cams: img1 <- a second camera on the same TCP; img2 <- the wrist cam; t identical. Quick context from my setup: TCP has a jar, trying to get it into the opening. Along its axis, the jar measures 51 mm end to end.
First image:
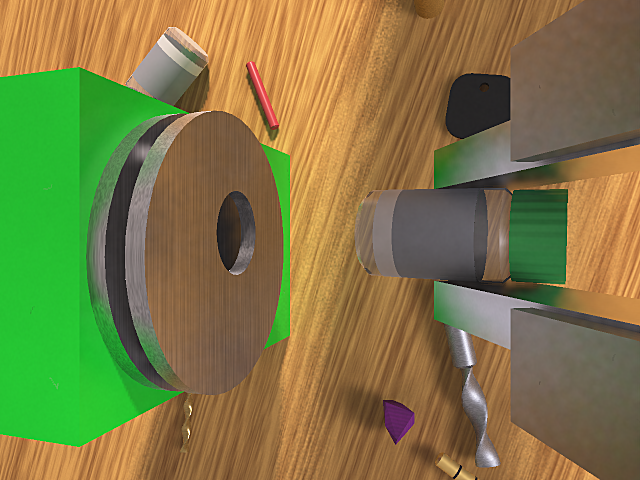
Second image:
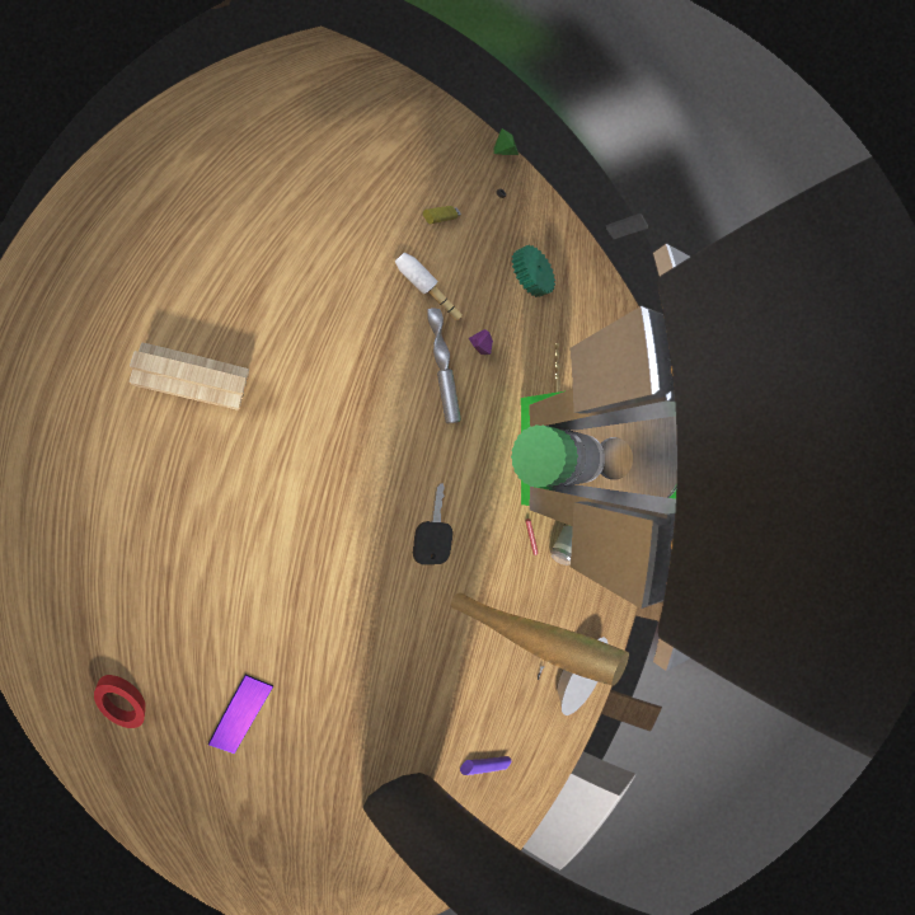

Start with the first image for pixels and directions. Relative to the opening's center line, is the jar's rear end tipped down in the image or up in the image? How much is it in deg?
1.2° down
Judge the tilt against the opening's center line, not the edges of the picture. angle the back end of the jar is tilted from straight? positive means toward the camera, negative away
+8.3°
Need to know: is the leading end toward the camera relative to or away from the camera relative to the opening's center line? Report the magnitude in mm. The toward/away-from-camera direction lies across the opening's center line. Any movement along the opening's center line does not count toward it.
0.5 mm toward
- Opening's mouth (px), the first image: x=237, y=232
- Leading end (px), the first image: x=367, y=232
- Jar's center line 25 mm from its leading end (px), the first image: x=456, y=234
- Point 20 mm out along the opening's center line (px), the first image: x=297, y=232
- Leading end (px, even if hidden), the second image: x=583, y=458
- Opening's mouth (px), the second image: x=613, y=458
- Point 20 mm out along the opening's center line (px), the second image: x=600, y=458
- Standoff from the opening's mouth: 41.6 mm
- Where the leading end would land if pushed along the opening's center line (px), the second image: x=614, y=458
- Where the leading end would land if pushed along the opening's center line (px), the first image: x=236, y=232
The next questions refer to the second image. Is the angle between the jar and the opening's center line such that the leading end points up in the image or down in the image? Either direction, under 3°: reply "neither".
neither
